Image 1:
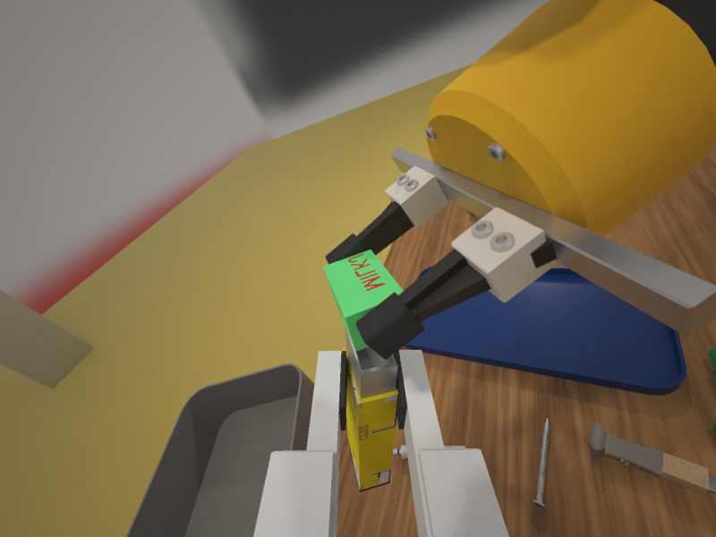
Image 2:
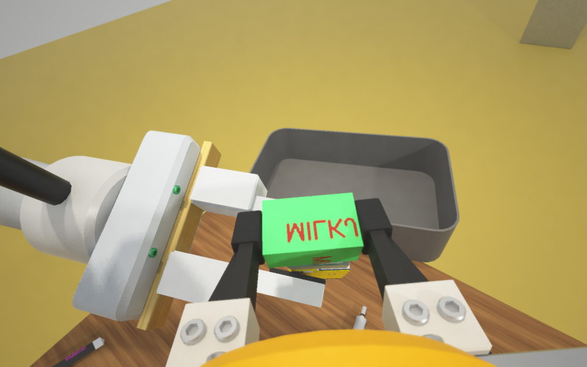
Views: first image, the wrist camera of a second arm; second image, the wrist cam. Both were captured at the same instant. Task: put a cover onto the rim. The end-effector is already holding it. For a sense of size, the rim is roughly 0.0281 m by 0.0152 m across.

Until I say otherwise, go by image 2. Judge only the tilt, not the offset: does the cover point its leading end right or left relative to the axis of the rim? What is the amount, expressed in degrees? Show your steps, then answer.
Leading end at [310, 238]
10 mm back along its center line: [309, 228]
If it were straight, that would be at [308, 234]
The difference has a component of 1.4 px right
At about 2.74 px/mm, that's 1.4 / 2.74 = 0.5 mm
Its tail end leans asin(0.5 / 10) = 3° that way, so its leading end points left
=> Left, 3°
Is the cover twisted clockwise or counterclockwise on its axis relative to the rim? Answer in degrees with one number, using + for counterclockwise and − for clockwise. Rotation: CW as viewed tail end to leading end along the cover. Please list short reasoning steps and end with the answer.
Across its leading end, its midline runs from [268, 242] to [352, 235]
Matched to the rim, that would run from [268, 240] to [352, 237]
So it's rolled about 3° counterclockwise
=> 3
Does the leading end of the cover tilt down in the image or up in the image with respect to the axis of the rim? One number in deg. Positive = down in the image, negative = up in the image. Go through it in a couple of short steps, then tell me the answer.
Leading end at [310, 238]
10 mm back along its center line: [309, 228]
If it were straight, that would be at [308, 234]
The difference has a component of 5.4 px up in the image
At about 2.72 px/mm, that's 5.4 / 2.72 = 2.0 mm
Its tail end leans asin(2.0 / 10) = 12° that way, so its leading end points down in the image
=> 12
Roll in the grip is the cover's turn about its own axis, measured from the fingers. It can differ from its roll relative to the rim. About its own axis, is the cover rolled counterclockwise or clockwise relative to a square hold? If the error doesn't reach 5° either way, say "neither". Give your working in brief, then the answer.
Across its leading end, its midline runs from [268, 242] to [352, 235]
Square in the fingers, that would run from [268, 242] to [352, 235]
So it's rolled about 0°
=> neither
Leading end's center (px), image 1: [368, 311]
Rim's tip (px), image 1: [369, 343]
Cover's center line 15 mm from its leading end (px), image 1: [360, 280]
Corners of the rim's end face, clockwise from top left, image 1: [345, 324], [376, 318], [397, 365], [360, 374]
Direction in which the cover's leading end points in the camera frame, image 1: [0.21, 0.81, 0.54]
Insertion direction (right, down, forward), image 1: [0.01, 0.83, 0.56]
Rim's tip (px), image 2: [316, 248]
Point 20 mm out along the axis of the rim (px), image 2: [315, 241]
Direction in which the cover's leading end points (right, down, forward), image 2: [0.05, 0.53, 0.84]
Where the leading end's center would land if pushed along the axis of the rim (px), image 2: [312, 246]
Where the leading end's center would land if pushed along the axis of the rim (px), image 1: [367, 347]
